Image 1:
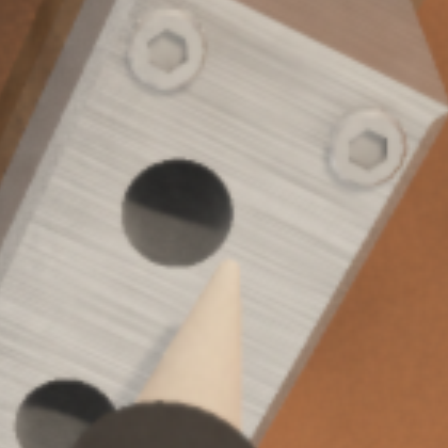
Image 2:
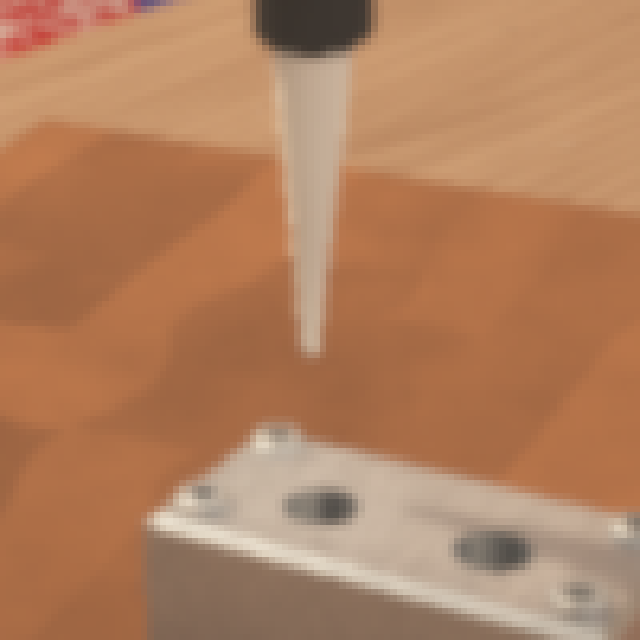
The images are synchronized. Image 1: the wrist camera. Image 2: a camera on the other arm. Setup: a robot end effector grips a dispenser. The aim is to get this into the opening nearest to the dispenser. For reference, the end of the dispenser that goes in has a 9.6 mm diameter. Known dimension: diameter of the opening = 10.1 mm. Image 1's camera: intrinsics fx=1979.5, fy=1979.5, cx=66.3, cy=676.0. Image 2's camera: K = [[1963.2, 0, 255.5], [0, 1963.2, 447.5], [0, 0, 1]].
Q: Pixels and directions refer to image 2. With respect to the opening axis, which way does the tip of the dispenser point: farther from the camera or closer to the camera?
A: farther
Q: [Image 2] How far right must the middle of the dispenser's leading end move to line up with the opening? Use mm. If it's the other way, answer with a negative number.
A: +2
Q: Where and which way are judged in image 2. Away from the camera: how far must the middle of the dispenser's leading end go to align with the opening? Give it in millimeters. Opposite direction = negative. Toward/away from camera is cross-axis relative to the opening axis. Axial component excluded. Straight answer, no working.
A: -4
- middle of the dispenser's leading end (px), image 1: [228, 271]
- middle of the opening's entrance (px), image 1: [177, 214]
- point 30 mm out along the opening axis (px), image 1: [173, 343]
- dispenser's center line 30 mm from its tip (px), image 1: [186, 425]
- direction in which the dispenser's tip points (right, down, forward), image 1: [0.16, -0.52, 0.84]
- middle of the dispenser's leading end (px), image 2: [310, 351]
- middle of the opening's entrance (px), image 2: [322, 506]
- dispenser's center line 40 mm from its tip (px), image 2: [312, 42]
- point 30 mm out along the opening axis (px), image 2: [326, 284]
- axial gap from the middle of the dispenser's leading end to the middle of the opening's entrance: 19 mm
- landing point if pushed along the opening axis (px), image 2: [308, 490]
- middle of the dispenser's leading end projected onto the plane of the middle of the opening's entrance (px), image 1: [225, 193]
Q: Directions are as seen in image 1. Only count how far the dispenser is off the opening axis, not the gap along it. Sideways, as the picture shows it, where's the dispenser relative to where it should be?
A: Too far right
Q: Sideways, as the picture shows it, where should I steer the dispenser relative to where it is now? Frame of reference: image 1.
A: Further left
